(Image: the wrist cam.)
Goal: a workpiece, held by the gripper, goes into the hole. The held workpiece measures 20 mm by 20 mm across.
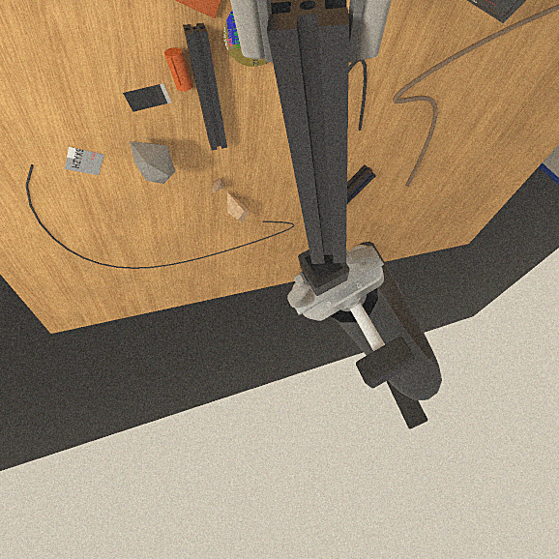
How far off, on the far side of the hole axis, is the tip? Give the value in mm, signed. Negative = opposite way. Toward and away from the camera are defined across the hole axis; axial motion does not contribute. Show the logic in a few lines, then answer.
Tip at (328,248), hole at (323,262)
Gap along the axis ≈ 45.6 mm
Pushed straight in, it lands at (327,270)
Its miss has a component of 7.8 px closer to the camera
Scale that way ≈ 1.32 px/mm
Offset = 7.8 / 1.32 = 5.9 mm
So: -5.9

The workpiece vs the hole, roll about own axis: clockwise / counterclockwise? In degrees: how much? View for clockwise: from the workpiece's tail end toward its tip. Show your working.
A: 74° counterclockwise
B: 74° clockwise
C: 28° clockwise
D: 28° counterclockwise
Across its tip, its midline runs from (312,248) to (345,247)
Matched to the hole, that would run from (313,255) to (343,240)
So it's rolled about 28° clockwise
So: C

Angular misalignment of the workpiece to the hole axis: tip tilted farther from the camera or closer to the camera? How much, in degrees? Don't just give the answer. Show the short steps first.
Tip at (328,248)
50 mm back along its center line: (324,200)
If it were straight, that would be at (329,210)
The difference has a component of 10.4 px farther from the camera
At about 1.89 px/mm, that's 10.4 / 1.89 = 5.5 mm
Its tail end leans asin(5.5 / 50) = 6° that way, so its tip points closer to the camera
So: 6° closer

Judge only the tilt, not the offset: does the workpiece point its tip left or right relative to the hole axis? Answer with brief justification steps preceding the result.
Tip at (328,248)
50 mm back along its center line: (324,200)
If it were straight, that would be at (329,210)
The difference has a component of 5.5 px left
At about 2.13 px/mm, that's 5.5 / 2.13 = 2.6 mm
Its tail end leans asin(2.6 / 50) = 3° that way, so its tip points right
So: right
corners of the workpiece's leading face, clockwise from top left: (312,234), (344,233), (346,262), (311,263)
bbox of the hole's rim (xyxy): [304, 244, 343, 281]
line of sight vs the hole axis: 18°
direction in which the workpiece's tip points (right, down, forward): [0.09, 0.49, 0.87]
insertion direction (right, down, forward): [0.04, 0.39, 0.92]
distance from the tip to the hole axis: 6.7 mm
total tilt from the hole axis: 7°
